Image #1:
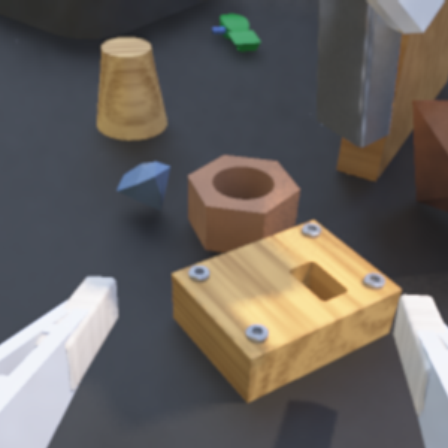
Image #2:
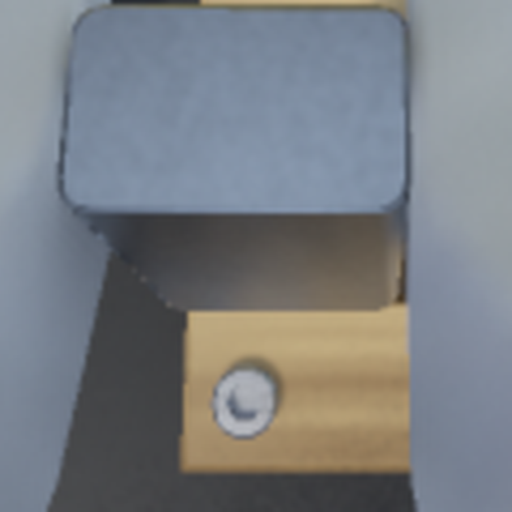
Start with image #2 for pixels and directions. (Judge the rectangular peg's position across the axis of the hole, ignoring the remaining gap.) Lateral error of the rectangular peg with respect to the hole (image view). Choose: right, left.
Left
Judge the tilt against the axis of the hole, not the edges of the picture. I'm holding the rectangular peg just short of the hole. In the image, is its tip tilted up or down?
Down
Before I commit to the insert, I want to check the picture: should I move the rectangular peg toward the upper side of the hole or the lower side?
Move it toward the lower side in the picture.
